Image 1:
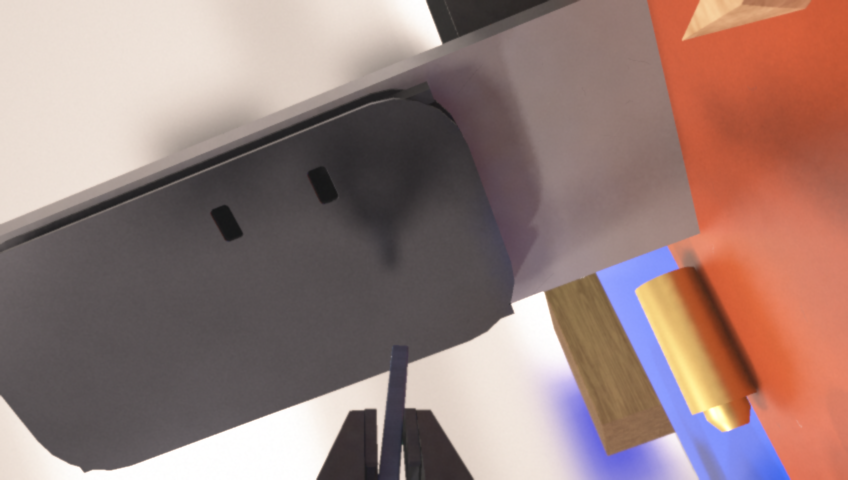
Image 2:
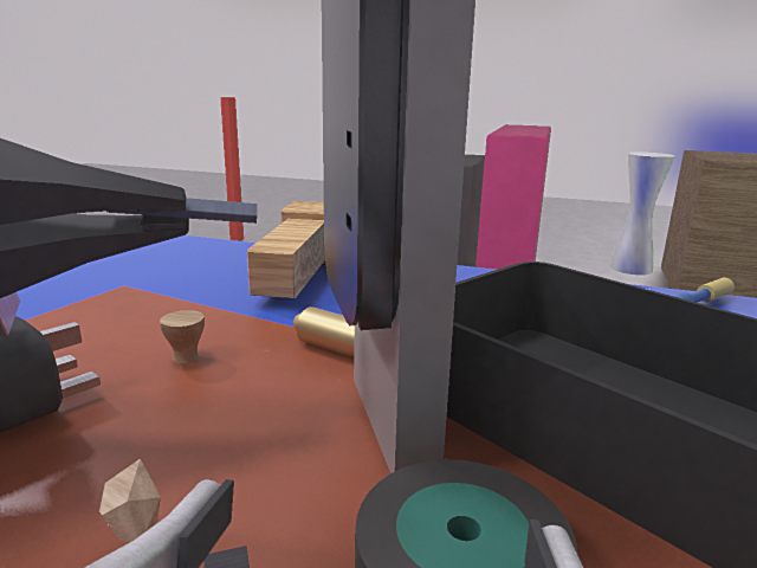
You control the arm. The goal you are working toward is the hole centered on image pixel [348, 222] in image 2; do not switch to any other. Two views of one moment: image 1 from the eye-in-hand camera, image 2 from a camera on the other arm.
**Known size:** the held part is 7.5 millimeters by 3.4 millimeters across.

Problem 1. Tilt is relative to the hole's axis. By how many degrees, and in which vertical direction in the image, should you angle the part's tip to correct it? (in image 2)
6° up

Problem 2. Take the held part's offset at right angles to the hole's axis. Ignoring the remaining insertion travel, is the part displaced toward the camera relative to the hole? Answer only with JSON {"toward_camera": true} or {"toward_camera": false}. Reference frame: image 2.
{"toward_camera": false}

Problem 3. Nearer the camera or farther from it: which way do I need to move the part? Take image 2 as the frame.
Nearer the camera.

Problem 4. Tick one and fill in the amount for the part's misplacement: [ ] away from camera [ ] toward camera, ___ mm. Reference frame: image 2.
Away from camera, 34.2 mm

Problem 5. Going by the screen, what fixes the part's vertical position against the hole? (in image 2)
Bring it lower
